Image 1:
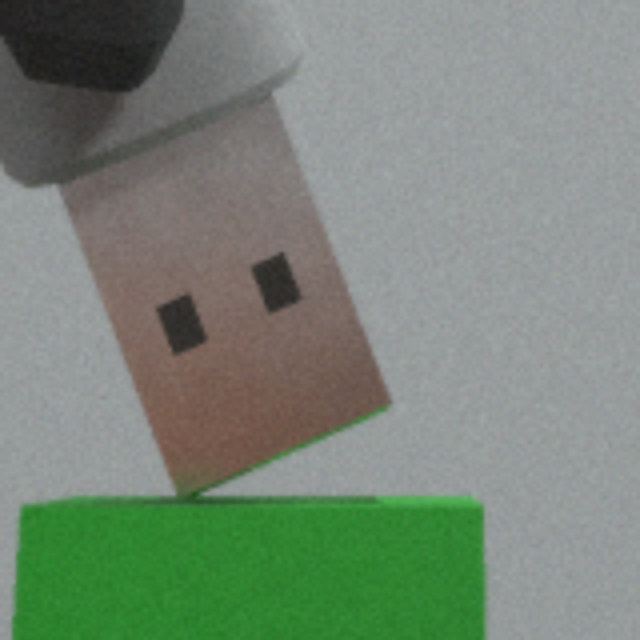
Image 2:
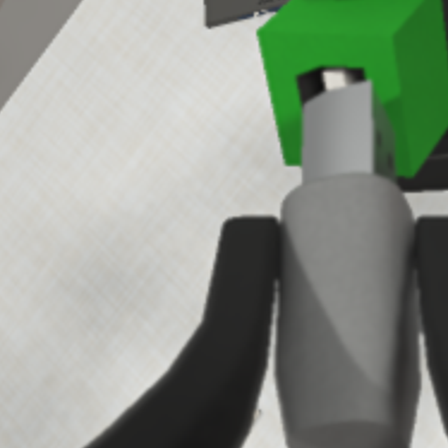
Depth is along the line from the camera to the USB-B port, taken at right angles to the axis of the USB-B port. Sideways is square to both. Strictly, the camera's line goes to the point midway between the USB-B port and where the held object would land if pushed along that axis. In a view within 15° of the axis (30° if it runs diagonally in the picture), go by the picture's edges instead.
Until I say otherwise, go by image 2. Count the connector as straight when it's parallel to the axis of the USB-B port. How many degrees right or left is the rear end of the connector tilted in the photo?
29° right.
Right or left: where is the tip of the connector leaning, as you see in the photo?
left
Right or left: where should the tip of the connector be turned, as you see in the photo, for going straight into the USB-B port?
right
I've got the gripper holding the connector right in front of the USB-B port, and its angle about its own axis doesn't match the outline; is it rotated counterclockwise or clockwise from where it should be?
It's rotated 5° counterclockwise from where it should be.
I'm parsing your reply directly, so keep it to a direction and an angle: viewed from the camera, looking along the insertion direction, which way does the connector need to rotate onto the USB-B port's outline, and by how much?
clockwise 5°
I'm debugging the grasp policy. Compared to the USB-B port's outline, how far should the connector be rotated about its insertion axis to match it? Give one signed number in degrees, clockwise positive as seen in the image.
5°
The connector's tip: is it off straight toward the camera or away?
Toward, by 2°.
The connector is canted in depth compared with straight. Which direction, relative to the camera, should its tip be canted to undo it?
Away from the camera
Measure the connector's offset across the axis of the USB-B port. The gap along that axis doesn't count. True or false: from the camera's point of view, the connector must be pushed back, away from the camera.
True
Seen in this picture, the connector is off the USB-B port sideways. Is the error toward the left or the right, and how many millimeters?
Toward the right, 1.5 mm
